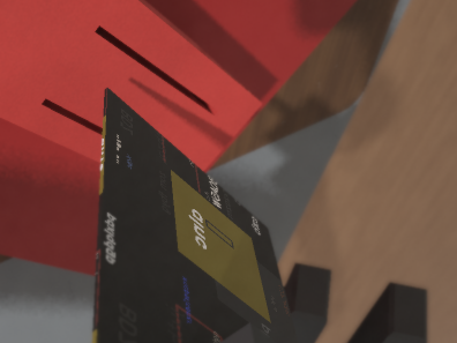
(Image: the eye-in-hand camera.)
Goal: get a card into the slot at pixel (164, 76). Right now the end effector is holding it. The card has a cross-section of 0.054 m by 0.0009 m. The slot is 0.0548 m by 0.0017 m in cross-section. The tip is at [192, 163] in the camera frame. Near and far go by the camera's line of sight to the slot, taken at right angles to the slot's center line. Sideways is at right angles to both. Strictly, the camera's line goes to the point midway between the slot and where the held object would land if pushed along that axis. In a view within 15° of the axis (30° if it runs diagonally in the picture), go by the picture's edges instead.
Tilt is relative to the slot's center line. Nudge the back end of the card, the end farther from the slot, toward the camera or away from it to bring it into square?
Away from it
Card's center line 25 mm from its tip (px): [201, 228]
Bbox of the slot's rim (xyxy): [96, 26, 217, 114]
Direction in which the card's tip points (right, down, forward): [0.00, -0.65, 0.76]
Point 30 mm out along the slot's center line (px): [238, 149]
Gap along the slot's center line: 24.8 mm
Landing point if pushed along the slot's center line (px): [134, 102]
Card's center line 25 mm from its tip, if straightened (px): [260, 235]
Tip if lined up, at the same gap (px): [224, 135]
